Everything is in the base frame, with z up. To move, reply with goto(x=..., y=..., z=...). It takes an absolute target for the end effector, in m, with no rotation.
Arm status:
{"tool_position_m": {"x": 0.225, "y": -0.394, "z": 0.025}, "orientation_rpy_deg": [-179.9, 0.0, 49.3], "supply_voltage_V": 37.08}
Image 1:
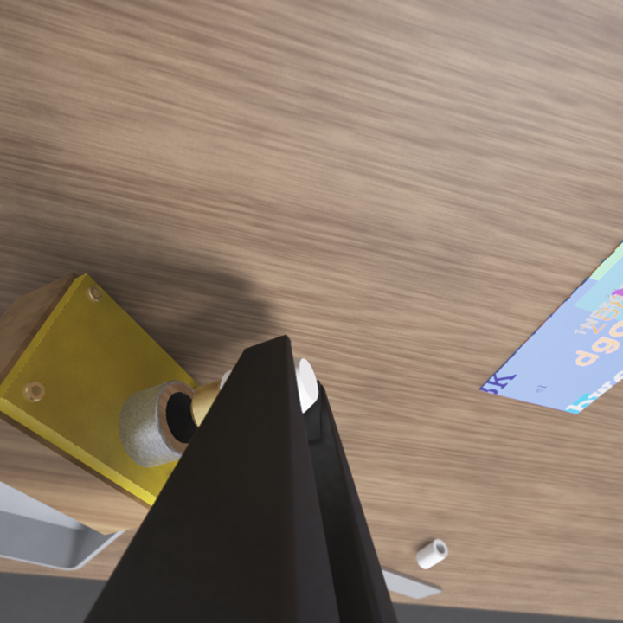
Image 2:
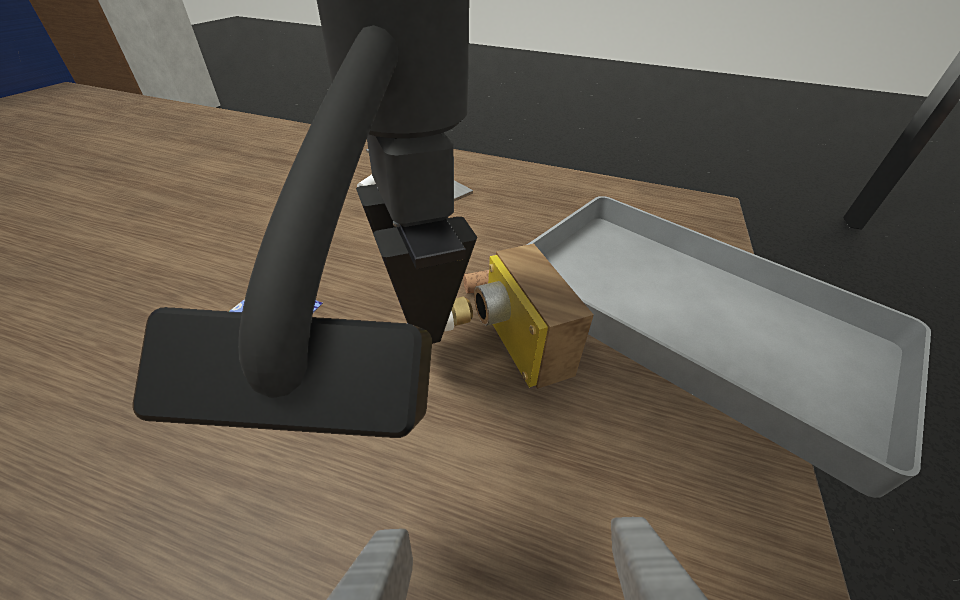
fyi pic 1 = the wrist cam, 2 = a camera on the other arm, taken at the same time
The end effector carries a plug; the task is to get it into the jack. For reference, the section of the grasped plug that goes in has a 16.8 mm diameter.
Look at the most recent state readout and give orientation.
[-179.9, 0.0, 49.3]
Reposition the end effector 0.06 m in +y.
goto(x=0.225, y=-0.334, z=0.025)
